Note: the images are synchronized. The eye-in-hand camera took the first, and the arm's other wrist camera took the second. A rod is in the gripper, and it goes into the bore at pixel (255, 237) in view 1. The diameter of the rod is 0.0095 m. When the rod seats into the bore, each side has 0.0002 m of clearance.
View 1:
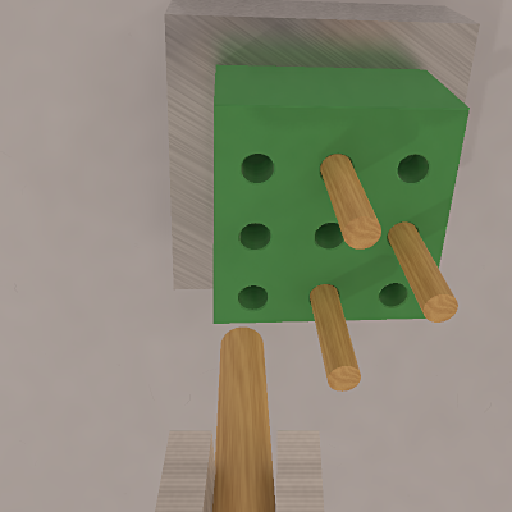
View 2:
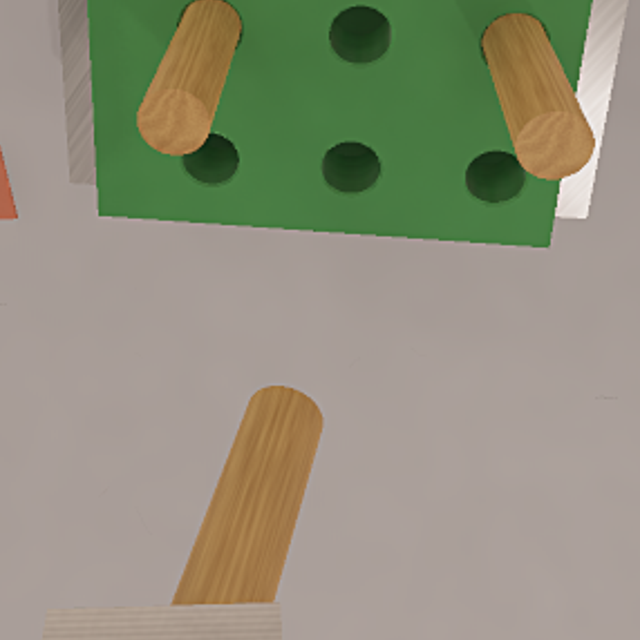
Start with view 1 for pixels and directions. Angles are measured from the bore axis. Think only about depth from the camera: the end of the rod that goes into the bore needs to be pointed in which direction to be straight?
Toward the camera
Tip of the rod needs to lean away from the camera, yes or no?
No
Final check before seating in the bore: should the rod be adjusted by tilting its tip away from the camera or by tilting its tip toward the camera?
It should be adjusted by tilting its tip 9° toward the camera.
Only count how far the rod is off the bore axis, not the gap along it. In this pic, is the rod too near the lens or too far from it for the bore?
Too near
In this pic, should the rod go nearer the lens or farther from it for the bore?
Farther
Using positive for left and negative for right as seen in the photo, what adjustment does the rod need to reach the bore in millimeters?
-5.2 mm
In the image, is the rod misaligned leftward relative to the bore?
Yes
